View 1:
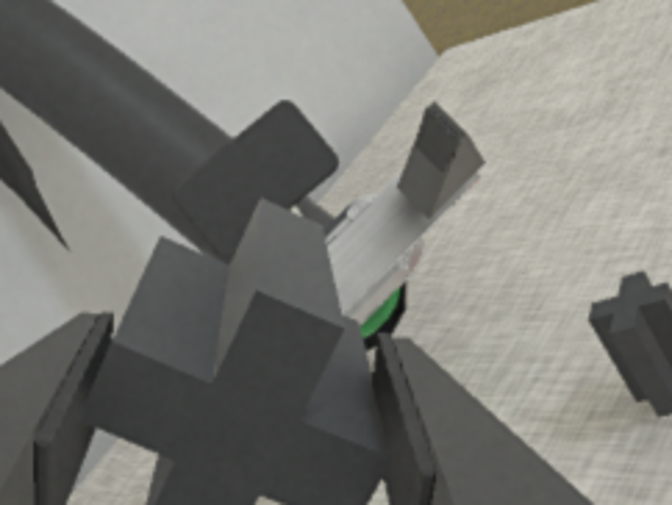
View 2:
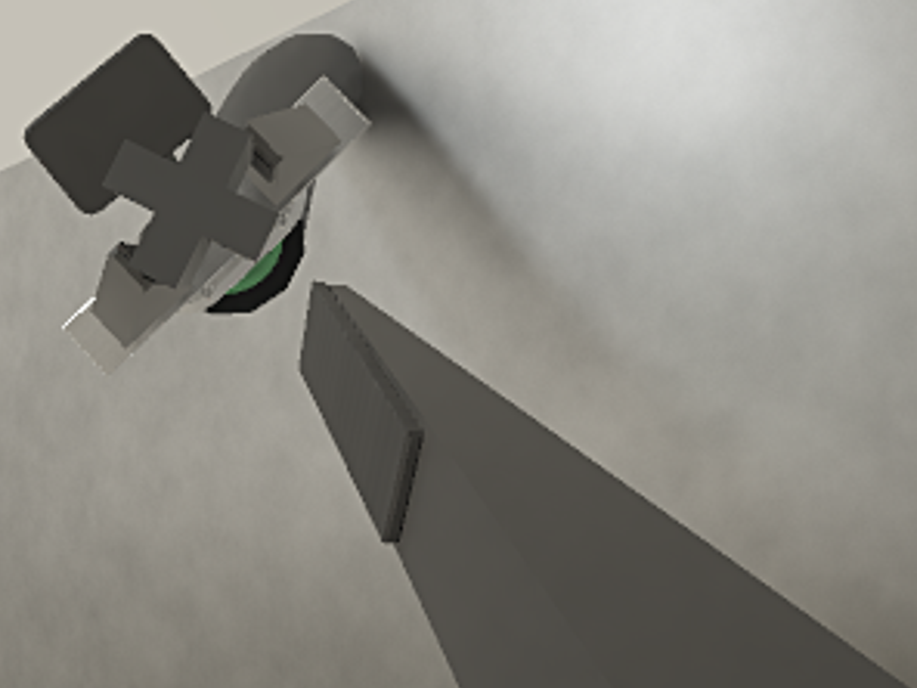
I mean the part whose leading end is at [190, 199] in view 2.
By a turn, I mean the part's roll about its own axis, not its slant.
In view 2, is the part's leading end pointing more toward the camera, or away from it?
Toward
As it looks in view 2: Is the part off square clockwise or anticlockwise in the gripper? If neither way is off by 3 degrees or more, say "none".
Anticlockwise
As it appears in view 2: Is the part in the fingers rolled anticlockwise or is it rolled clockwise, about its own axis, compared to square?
Anticlockwise
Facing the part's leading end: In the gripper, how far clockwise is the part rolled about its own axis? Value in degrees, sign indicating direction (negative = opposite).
-20
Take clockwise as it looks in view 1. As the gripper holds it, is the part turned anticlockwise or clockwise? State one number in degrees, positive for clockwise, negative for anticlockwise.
20
